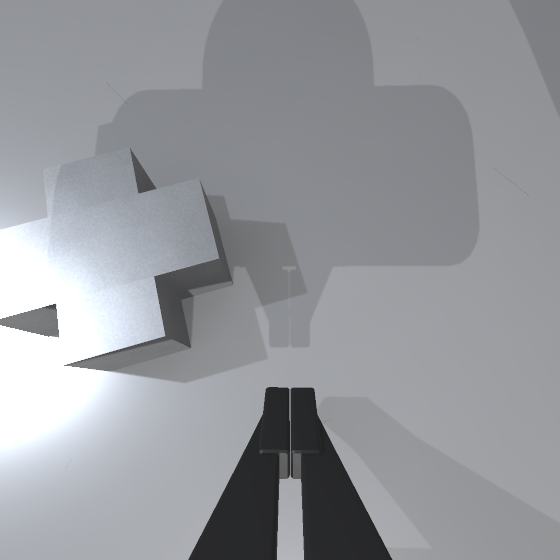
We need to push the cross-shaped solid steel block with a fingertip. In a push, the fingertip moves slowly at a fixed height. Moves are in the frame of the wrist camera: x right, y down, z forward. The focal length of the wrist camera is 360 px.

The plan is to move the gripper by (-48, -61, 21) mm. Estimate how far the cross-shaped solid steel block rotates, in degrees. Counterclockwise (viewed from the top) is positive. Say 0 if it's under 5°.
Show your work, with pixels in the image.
The push goes from (290, 398) to (154, 209).
In the image, it goes mostly up.
The center of mass is at (119, 261).
The push's line passes right of the center of mass.
Pushing up, right of the center of mass, turns it counterclockwise.
Answer: 30
